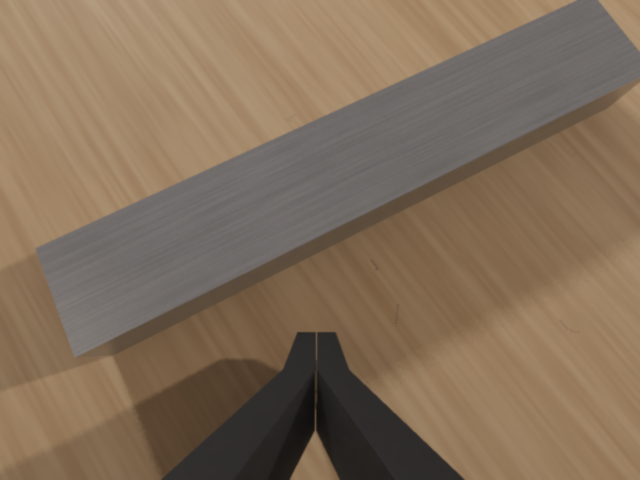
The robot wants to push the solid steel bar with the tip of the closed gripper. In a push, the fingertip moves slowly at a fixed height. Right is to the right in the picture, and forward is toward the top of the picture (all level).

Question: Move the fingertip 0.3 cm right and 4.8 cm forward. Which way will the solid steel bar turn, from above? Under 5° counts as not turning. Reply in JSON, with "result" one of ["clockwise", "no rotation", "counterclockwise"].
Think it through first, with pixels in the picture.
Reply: The push goes from (316, 359) to (328, 165).
In the picture, it goes mostly up.
The center of mass is at (360, 168). Projected to the push's height, it's at (359, 173).
The push's line passes left of the center of mass.
Pushing up, left of the center of mass, turns it clockwise.
Answer: {"result": "clockwise"}
